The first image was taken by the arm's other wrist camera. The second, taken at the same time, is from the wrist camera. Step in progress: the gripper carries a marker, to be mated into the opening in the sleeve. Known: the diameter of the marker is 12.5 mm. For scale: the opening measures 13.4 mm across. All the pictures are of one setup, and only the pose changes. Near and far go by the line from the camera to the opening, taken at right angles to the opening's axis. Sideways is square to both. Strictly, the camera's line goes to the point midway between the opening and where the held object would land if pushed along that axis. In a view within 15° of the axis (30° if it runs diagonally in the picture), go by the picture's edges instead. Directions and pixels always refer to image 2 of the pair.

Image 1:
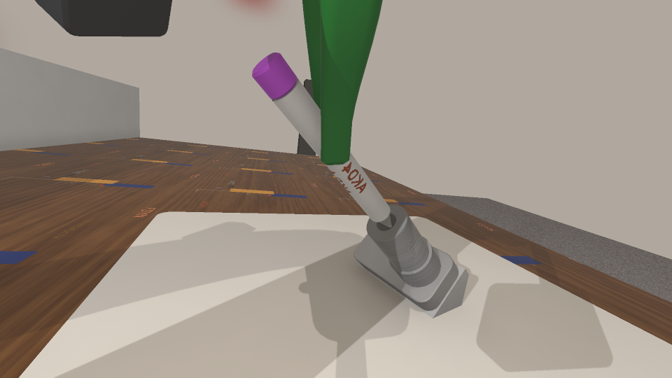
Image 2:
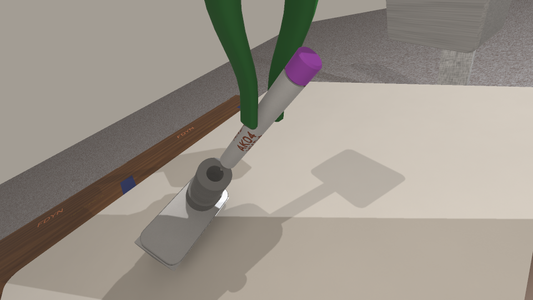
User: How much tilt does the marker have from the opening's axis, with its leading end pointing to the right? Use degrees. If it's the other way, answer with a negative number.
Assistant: -4
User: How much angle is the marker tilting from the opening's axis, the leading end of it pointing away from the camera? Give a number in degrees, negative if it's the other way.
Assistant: -4
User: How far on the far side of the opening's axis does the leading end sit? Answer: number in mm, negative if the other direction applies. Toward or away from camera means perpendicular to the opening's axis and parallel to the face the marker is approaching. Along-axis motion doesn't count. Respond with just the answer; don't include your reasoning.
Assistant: +5.1
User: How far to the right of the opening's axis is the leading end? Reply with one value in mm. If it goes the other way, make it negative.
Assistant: +2.5
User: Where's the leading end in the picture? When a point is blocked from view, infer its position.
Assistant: x=221, y=169
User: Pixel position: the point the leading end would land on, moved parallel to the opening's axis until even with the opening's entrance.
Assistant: x=221, y=169

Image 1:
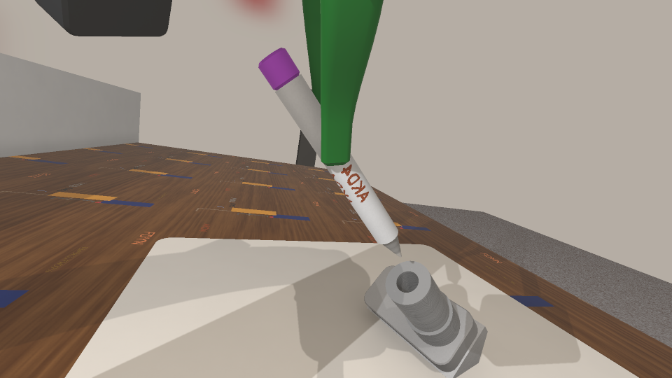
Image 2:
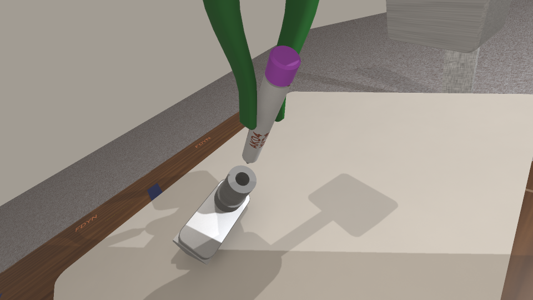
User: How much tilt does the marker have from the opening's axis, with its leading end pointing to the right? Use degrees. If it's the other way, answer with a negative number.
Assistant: +9
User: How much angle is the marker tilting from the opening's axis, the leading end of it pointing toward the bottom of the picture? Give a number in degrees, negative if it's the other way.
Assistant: -6
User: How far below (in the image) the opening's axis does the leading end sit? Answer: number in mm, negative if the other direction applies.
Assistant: -4.3
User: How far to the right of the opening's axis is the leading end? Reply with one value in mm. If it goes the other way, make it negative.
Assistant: -2.5
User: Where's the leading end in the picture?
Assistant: x=247, y=163
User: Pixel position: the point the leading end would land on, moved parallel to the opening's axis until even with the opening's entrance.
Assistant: x=240, y=174

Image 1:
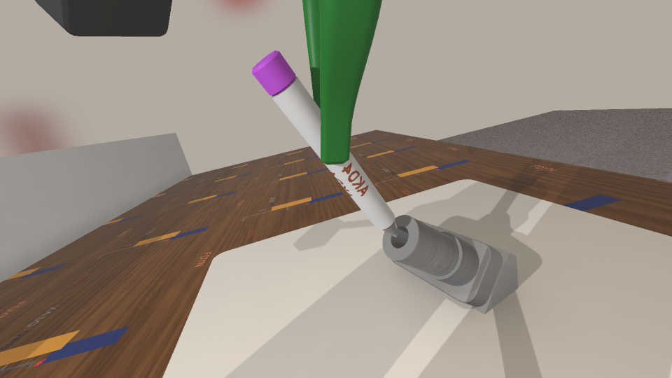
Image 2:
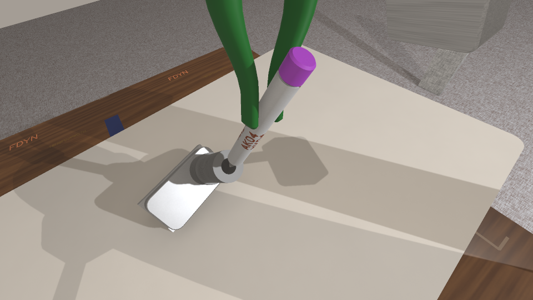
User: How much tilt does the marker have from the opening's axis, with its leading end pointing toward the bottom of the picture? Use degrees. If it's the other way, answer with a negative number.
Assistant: +20
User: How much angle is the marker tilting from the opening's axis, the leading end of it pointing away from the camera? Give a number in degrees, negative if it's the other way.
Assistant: +7
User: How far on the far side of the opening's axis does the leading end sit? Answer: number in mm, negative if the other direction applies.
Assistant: +0.1
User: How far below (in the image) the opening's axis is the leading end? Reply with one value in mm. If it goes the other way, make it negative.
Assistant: +0.4
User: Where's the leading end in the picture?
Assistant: x=230, y=166
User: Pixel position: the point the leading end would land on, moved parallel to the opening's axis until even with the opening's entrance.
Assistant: x=229, y=166

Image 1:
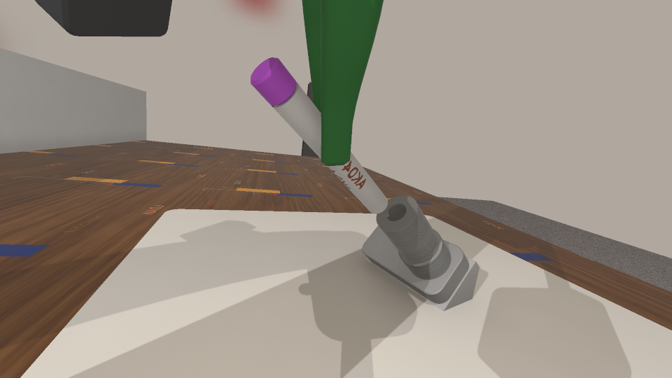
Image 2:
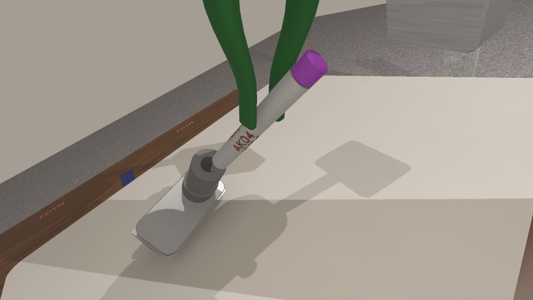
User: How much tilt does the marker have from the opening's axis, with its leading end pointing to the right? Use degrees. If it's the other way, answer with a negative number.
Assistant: -10
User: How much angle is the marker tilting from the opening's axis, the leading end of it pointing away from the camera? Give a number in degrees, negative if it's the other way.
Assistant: -8
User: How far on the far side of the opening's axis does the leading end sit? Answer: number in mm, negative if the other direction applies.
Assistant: -4.2
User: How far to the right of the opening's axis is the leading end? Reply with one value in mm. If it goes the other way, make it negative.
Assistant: +3.6
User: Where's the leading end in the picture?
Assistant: x=211, y=170
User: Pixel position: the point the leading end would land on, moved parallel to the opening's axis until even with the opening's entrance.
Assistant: x=211, y=170

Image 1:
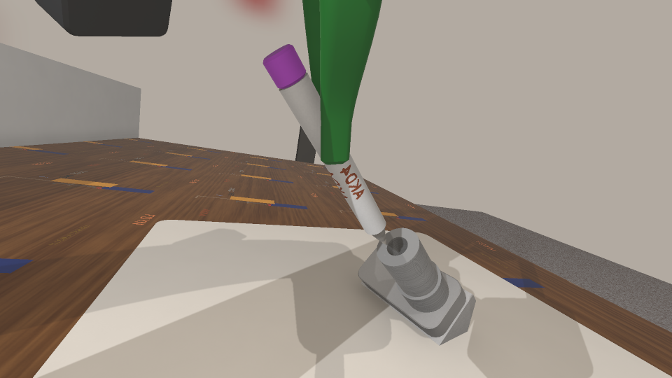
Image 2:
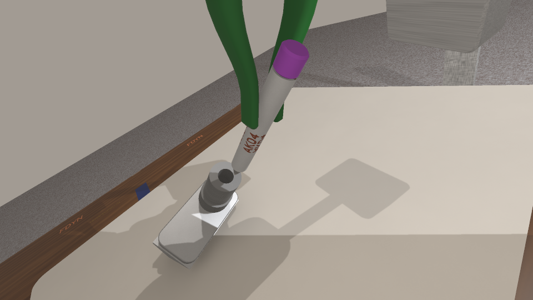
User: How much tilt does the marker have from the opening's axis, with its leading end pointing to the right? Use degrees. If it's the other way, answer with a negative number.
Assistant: +3
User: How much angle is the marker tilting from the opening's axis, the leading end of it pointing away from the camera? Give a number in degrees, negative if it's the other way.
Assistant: -2
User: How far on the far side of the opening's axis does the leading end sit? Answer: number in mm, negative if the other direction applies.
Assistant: -0.2
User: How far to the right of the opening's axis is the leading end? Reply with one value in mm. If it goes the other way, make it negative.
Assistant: +5.7
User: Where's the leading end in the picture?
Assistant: x=234, y=174
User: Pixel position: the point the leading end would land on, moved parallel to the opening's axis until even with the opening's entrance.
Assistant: x=231, y=179
